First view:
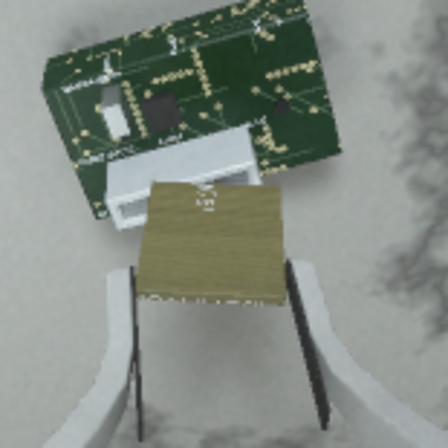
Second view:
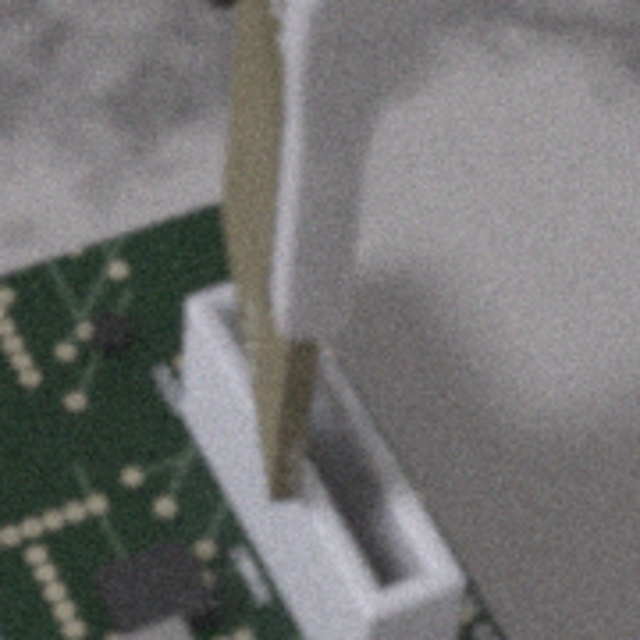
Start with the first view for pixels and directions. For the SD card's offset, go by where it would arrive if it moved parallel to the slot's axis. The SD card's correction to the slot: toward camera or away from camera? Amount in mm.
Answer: Away from camera, 3.1 mm.

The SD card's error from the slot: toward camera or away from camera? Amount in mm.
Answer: Toward camera, 3.1 mm.

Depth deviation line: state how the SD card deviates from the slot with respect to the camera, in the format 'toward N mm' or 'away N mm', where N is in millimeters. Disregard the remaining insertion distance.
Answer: toward 3.1 mm

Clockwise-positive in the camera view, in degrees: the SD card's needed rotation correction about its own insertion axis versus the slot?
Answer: -17°

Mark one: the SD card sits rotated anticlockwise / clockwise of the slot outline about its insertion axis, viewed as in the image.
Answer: clockwise

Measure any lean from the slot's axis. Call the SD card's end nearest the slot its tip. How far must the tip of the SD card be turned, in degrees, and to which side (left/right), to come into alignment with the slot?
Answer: 6 degrees, left

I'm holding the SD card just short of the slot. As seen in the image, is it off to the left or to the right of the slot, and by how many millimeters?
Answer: To the right, 6.1 mm
